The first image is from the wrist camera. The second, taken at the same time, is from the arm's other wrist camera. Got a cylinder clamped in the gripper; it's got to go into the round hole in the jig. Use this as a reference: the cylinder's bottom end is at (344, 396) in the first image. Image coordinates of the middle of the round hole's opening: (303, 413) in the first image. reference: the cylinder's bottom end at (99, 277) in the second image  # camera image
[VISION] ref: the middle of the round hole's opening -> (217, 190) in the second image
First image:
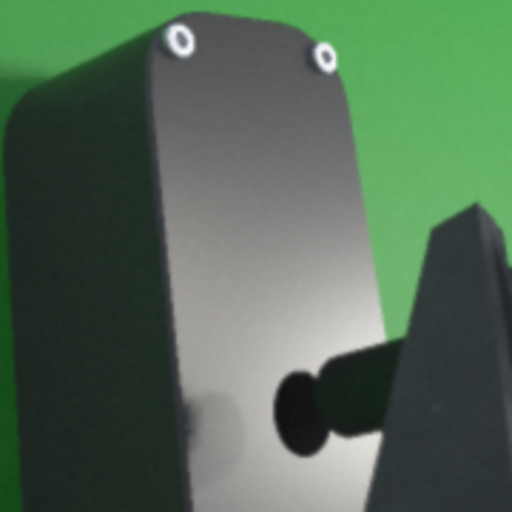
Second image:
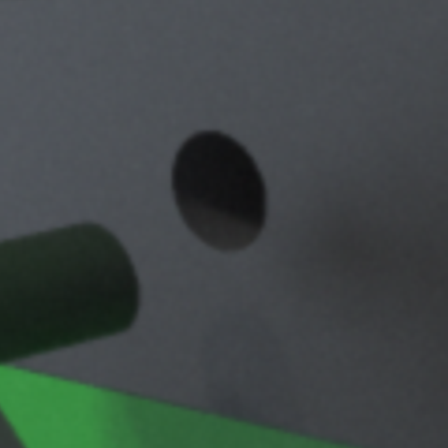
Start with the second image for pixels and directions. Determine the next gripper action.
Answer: Swing the cylinder's rear end 3° up in the image and 3° closer to the camera, pivoting on its tip. Move the cylinder 5.7 mm up in the image and 2.3 mm closer to the camera. Then push it straight in.
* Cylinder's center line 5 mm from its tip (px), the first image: (372, 389)
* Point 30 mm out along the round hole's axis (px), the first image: (481, 384)
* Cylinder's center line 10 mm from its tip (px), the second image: (6, 300)
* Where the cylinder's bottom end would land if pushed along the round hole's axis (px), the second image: (215, 258)
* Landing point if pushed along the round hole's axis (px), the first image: (268, 409)
